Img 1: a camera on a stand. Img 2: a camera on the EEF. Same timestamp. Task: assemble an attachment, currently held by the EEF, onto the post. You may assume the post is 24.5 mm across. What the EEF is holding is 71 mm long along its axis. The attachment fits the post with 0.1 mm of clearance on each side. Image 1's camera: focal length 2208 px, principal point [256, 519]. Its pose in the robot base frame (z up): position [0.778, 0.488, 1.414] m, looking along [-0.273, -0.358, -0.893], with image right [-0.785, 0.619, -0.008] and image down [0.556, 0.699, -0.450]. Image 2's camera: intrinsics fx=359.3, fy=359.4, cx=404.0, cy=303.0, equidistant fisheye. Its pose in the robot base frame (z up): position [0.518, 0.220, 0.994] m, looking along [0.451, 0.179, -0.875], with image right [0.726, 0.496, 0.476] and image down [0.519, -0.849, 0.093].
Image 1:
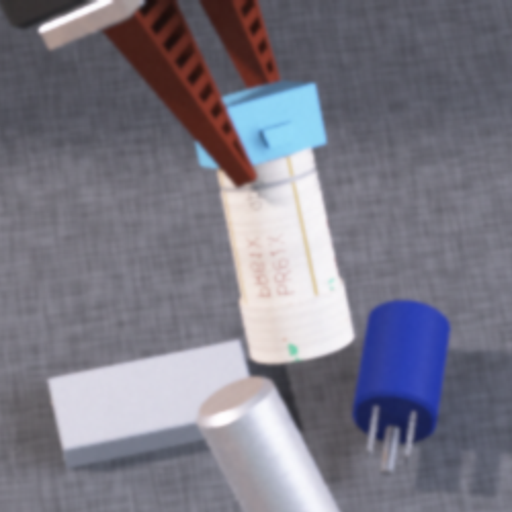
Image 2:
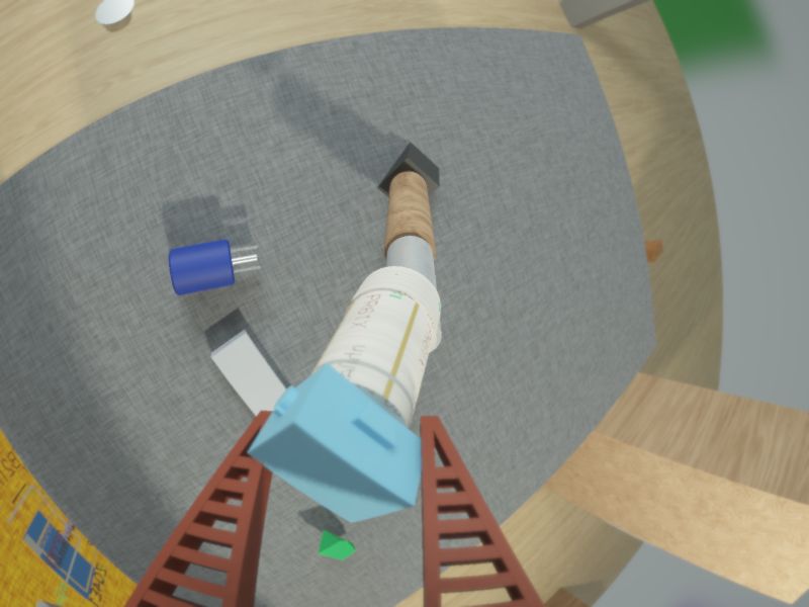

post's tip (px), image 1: [231, 396]
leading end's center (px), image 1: [302, 346]
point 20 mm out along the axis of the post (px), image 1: [199, 337]
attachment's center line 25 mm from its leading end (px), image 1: [284, 260]
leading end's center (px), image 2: [398, 304]
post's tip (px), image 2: [411, 341]
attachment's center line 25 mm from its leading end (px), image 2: [381, 346]
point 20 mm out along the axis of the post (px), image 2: [412, 380]
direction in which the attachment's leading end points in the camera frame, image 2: [0.19, -0.48, 0.86]
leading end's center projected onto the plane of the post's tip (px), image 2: [399, 293]
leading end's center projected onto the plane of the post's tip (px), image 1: [311, 364]

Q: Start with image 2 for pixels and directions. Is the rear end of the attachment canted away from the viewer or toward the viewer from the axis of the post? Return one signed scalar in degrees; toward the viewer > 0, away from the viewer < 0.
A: 12

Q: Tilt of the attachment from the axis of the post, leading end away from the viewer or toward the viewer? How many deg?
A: 12 degrees away

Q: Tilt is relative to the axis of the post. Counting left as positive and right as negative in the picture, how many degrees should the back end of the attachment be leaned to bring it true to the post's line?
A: -11°

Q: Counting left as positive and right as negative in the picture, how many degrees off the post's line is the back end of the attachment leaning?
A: 11°

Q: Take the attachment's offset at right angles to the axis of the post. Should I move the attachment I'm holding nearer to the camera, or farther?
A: I should move it farther.

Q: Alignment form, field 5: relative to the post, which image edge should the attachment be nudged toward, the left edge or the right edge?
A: Right edge

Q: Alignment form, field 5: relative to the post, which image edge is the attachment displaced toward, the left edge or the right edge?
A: Left edge
